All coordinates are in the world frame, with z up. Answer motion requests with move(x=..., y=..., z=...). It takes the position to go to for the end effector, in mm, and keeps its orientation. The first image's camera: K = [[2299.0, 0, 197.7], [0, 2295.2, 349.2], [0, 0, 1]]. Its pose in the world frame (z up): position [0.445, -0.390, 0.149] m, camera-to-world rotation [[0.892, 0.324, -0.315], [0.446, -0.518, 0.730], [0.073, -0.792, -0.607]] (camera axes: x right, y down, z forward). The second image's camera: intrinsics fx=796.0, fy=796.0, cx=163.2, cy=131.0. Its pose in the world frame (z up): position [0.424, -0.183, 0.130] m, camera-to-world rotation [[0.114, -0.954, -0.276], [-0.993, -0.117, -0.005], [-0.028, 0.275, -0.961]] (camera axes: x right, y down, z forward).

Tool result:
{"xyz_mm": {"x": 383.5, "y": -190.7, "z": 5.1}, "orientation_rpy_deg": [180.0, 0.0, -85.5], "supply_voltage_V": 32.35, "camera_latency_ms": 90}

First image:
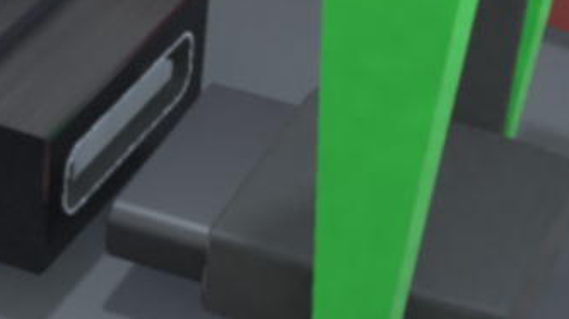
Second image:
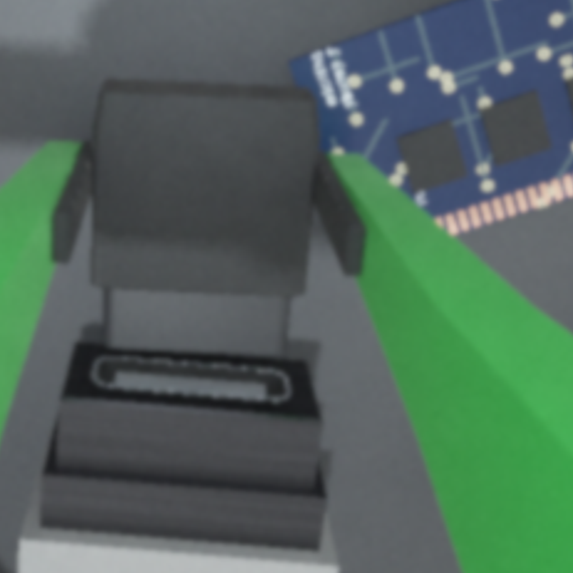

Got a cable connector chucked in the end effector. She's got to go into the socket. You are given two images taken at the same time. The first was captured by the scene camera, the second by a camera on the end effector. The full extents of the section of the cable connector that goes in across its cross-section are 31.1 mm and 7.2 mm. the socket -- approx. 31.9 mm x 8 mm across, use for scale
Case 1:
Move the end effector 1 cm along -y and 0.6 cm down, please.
move(x=383.5, y=-200.7, z=-0.9)
